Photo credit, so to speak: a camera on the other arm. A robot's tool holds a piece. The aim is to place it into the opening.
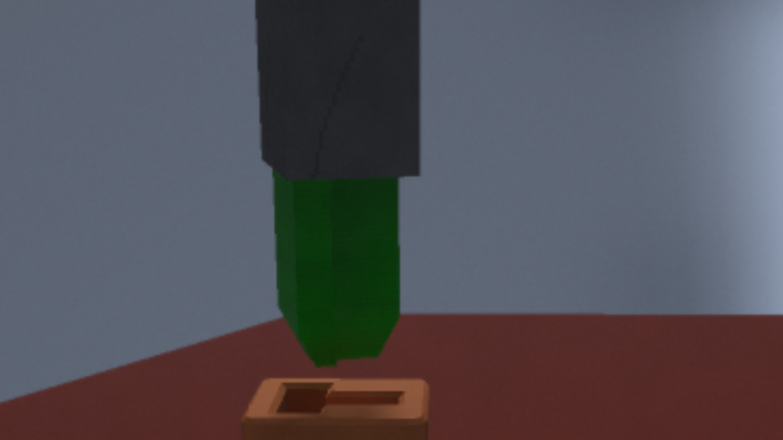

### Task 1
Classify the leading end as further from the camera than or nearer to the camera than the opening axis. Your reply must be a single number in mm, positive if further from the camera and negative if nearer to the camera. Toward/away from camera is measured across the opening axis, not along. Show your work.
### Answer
Leading end at [342, 356], opening at [339, 397]
Gap along the axis ≈ 2.7 mm
Pushed straight in, it lands at [343, 390]
Its miss has a component of 6.6 px further from the camera
Scale that way ≈ 2.97 px/mm
Offset = 6.6 / 2.97 = 2.2 mm
=> 2.2
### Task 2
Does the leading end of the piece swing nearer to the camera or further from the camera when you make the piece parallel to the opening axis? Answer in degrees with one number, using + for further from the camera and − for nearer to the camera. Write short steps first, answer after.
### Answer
If it were straight, the piece would be seen about 78° from end-on
It's seen about 75° from end-on
Its rear end leans 78 - 75 = 3° nearer to the camera, so its leading end points further from the camera
=> -3
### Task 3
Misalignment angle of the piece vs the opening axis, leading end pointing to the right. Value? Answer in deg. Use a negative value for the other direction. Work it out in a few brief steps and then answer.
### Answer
Leading end at [342, 356]
20 mm back along its center line: [337, 90]
If it were straight, that would be at [336, 89]
The difference has a component of 0.1 px to the right
At about 13.68 px/mm, that's 0.1 / 13.68 = 0.0 mm
Its rear end leans asin(0.0 / 20) = 0° that way
=> 0
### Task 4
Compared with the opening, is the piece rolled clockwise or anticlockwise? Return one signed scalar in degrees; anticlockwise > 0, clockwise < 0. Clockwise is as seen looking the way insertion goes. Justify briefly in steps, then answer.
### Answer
Across its leading end, its midline runs from [309, 358] to [375, 354]
Matched to the opening, that would run from [309, 356] to [376, 356]
So it's rolled about 16° anticlockwise
=> 16
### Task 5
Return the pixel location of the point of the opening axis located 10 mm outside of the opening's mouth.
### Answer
[336, 267]
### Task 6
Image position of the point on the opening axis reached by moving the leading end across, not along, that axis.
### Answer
[338, 362]
